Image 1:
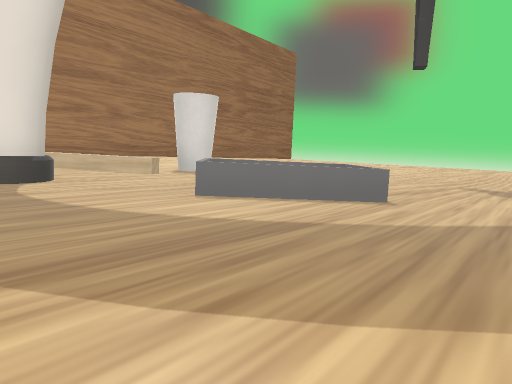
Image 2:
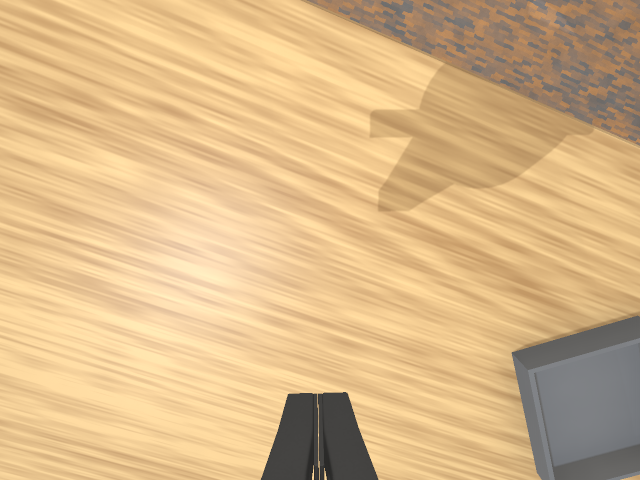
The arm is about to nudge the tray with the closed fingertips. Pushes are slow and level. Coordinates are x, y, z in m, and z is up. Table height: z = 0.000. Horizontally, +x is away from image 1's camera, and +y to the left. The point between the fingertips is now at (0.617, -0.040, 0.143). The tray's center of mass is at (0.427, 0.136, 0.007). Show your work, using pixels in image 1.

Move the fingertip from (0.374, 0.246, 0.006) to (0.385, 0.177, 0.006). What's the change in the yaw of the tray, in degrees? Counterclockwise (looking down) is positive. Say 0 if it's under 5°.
Center of mass: (283, 182)
Path: (127, 182) to (228, 185)
Looking along the push, its line passes 0.034 m right of the center of mass.
Pushing on the right turns it counterclockwise.
Answer: 9
